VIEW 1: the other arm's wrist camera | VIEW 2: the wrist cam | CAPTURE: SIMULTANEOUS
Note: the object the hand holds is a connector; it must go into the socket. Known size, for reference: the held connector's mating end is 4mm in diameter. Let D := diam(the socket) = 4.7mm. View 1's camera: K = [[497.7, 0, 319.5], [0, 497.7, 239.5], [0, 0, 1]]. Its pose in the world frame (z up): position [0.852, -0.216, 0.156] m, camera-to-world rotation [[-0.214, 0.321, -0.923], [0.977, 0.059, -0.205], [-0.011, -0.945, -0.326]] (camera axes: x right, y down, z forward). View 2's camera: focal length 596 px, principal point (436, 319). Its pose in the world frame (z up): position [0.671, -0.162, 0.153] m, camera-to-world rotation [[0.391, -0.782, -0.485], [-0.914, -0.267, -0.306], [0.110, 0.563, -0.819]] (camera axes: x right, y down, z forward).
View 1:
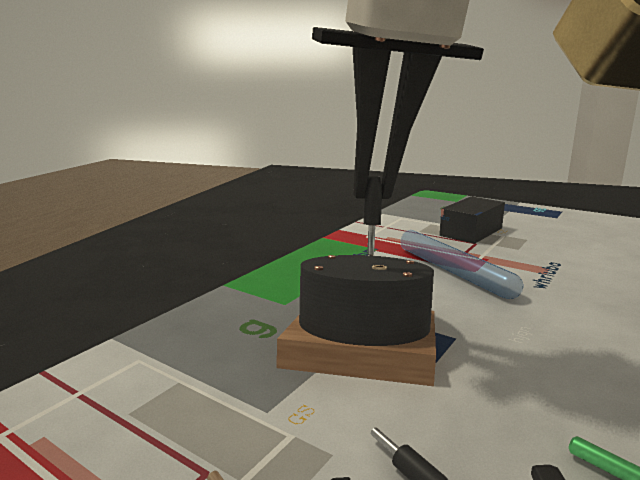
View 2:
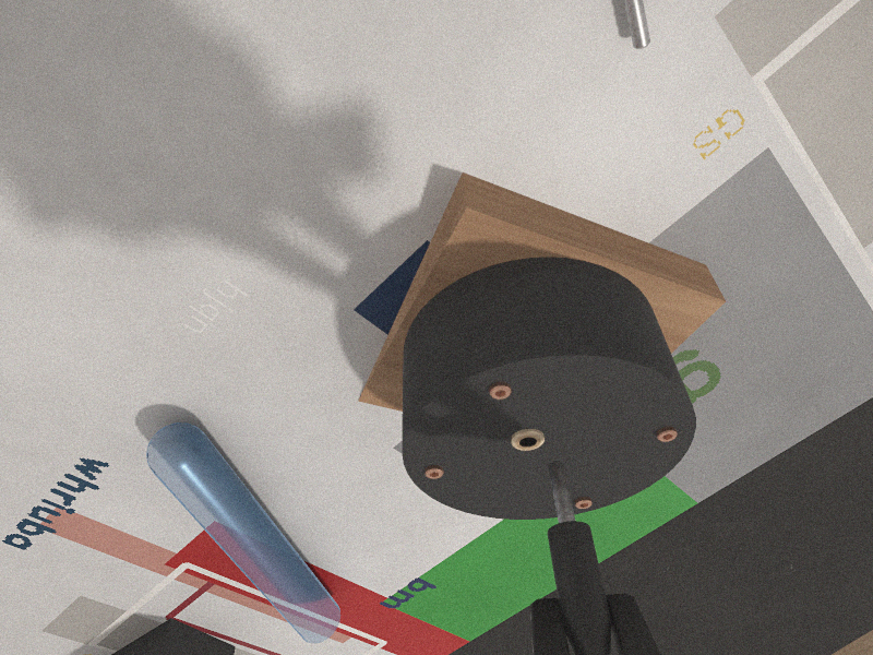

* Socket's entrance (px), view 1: (379, 266)
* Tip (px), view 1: (370, 254)
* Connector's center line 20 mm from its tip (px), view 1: (372, 220)
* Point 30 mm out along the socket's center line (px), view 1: (382, 215)
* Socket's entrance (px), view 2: (528, 442)
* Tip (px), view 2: (555, 463)
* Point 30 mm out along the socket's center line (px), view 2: (546, 553)
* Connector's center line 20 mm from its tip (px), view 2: (570, 539)
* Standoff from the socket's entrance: 7.0 mm
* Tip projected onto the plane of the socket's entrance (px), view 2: (550, 440)
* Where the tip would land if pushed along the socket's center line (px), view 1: (370, 266)

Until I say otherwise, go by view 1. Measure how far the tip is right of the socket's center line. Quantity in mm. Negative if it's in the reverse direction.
-5.5
